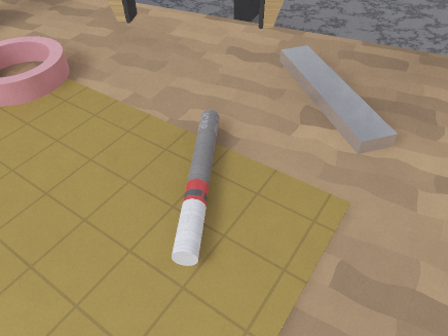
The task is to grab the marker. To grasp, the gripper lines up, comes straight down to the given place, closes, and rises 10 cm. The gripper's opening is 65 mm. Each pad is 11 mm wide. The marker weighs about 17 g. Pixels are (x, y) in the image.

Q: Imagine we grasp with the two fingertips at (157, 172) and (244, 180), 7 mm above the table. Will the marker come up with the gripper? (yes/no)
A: yes
